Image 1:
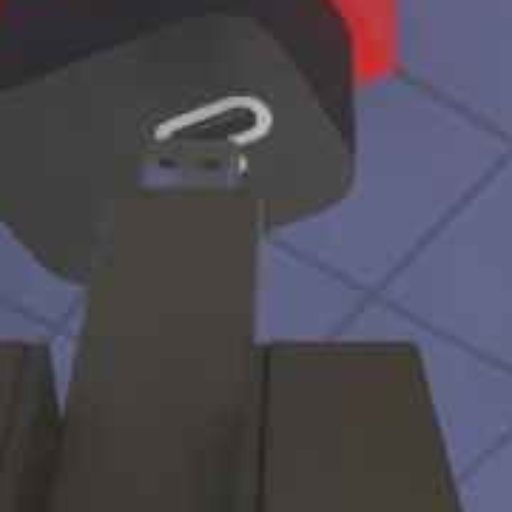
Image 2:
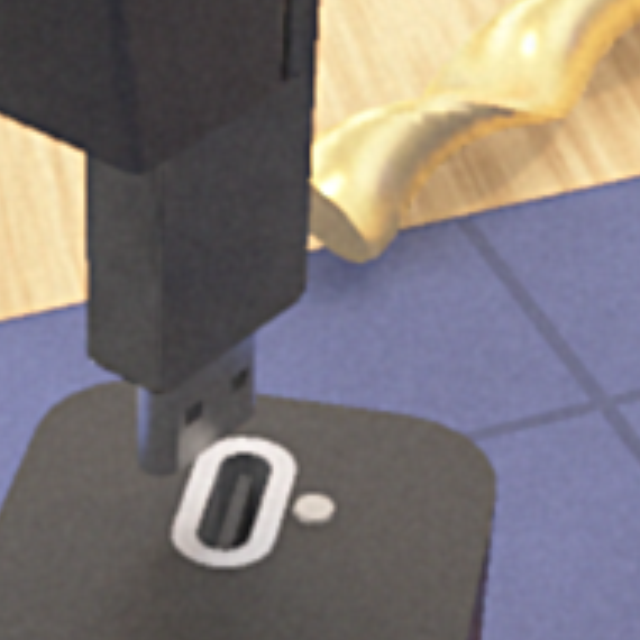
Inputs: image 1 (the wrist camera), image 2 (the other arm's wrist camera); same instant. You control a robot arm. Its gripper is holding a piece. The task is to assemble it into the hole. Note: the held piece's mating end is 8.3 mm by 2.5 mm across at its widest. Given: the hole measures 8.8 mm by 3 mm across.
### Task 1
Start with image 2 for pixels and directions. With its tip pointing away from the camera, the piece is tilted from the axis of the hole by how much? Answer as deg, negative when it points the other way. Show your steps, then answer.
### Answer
If it were straight, the piece would be seen about 53° from end-on
It's seen about 53° from end-on
Its rear end leans 53 - 53 = 0°
Answer: 0
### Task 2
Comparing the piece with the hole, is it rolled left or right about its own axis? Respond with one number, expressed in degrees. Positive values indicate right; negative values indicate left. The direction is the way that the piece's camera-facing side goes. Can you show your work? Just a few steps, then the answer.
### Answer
Across its tip, its midline runs from (178,430) to (215,448)
Matched to the hole, that would run from (173,436) to (220,442)
So it's rolled about 27° left
Answer: -27
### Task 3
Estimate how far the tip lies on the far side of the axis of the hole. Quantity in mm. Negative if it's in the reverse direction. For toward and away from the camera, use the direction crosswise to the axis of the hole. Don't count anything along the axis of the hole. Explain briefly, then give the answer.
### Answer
Image 2: tip at (196,439), hole at (234,501)
Image 1: tip at (193,147), hole at (212,129)
Let g be the gap along the axis, d the offset away from image 2's camera, and s the offset to the right in image 2
s ≈ -2.1 mm
In image 2 it looks 3.2 mm out along the axis: 0.79 g + 0.62 d + 0.01 s = 3.2
In image 1 it looks 1.7 mm out along the axis: 0.68 g - 0.52 d + 0.52 s = 1.7
Solving: g = 4.1 mm, d = 0.0 mm
Answer: 0.0
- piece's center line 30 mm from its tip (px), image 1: (153,459)
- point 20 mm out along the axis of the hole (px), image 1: (192,307)
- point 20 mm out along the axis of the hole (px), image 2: (244,179)
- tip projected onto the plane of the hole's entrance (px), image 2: (195,500)
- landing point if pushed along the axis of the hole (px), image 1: (197,115)
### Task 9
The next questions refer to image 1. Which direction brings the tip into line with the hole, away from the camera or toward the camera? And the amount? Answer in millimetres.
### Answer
away, 1.5 mm
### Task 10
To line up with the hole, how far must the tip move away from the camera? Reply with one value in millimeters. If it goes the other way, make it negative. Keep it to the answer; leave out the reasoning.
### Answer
+1.5
